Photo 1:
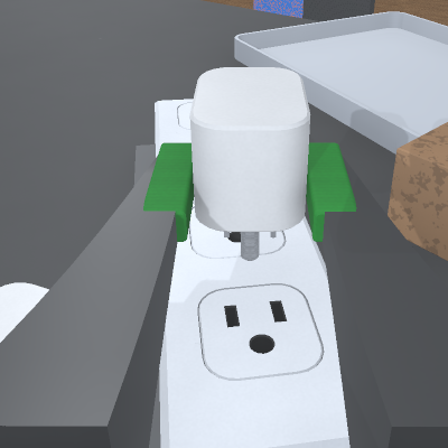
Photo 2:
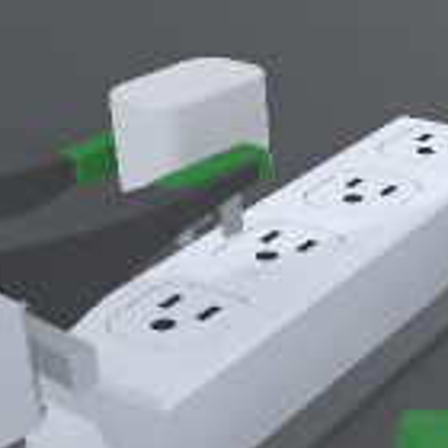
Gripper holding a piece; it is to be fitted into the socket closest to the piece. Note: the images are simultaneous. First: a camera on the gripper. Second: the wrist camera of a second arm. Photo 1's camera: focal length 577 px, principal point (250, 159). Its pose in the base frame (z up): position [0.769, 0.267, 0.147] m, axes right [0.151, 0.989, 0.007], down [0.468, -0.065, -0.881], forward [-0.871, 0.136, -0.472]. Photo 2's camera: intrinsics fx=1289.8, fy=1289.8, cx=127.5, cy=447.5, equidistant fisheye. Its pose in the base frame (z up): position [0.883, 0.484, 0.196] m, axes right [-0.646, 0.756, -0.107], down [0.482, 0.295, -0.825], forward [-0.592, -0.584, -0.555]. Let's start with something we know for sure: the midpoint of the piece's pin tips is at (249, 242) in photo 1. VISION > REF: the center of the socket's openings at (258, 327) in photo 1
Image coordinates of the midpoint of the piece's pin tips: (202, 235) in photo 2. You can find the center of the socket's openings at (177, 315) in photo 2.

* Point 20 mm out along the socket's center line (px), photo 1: (259, 266)
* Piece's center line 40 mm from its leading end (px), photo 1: (250, 105)
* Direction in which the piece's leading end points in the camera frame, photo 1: [0.00, 0.88, 0.48]
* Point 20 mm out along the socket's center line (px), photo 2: (170, 246)
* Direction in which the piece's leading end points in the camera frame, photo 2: [0.11, 0.83, 0.55]
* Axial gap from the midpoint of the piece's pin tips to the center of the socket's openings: 17.5 mm
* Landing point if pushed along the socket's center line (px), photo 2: (207, 294)
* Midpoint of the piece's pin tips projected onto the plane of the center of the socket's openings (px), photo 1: (249, 293)
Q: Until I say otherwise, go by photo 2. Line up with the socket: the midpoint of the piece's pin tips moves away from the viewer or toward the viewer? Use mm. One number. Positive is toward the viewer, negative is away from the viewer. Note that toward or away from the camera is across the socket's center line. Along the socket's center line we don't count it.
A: 10.4
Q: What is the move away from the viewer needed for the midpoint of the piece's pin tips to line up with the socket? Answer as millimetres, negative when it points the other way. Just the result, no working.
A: -10.4
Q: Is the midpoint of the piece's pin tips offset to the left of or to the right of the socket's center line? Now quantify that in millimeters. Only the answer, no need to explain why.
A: Right, 8.5 mm
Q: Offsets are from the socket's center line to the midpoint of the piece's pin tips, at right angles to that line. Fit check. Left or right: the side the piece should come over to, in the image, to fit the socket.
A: Left
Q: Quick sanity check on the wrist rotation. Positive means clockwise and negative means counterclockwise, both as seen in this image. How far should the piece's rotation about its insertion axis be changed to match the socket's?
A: -9°
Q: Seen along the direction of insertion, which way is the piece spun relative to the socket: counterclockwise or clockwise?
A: It's spun clockwise.
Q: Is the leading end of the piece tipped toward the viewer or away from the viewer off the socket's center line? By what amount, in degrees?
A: 0°
